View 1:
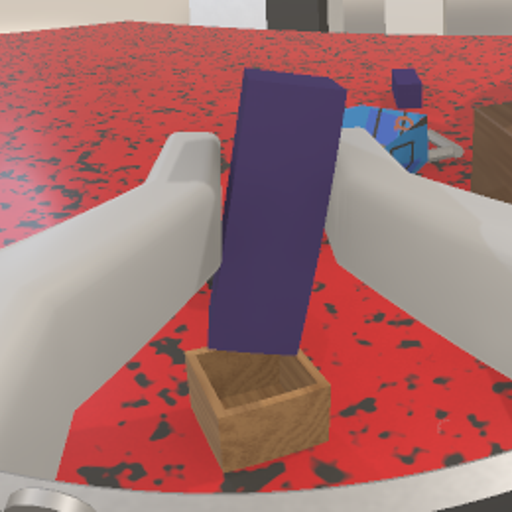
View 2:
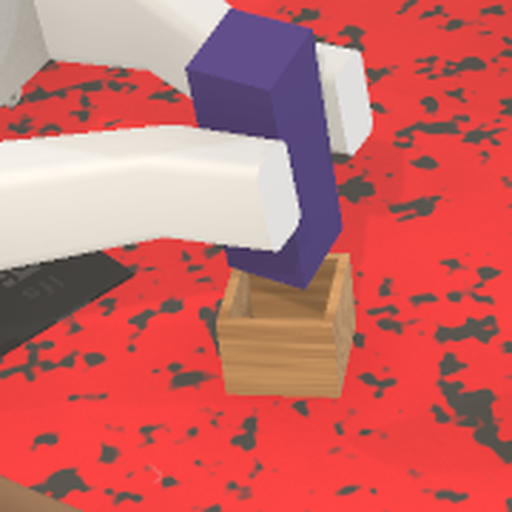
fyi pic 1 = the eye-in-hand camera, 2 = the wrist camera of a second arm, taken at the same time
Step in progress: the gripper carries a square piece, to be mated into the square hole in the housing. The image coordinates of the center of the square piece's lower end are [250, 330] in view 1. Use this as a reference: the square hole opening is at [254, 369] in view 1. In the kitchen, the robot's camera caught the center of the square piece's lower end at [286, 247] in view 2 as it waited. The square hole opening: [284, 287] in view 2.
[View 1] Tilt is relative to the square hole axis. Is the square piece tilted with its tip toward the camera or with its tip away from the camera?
It's tilted 4° with its tip toward the camera.

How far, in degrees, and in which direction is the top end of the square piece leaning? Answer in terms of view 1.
10° to the right

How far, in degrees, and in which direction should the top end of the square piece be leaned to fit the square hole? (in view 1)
10° to the left

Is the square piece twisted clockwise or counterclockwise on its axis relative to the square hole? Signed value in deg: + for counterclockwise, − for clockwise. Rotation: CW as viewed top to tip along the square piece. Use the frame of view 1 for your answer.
-18

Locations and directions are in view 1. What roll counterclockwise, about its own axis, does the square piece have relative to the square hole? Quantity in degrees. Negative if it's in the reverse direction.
-18

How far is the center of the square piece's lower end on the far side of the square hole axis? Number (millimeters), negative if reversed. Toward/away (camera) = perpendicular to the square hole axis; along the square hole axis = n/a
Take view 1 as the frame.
1.2

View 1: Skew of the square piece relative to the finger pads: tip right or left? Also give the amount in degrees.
8° left

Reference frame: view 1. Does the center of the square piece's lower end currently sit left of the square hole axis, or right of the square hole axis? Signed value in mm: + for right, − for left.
-0.3
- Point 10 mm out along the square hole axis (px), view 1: [252, 329]
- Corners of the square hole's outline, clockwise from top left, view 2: [245, 256], [338, 259], [324, 319], [227, 317]
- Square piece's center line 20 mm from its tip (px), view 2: [271, 167]
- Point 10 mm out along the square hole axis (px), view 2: [278, 242]
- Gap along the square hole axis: 8.9 mm
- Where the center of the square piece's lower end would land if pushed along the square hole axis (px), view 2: [290, 288]
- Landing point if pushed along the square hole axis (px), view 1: [252, 365]
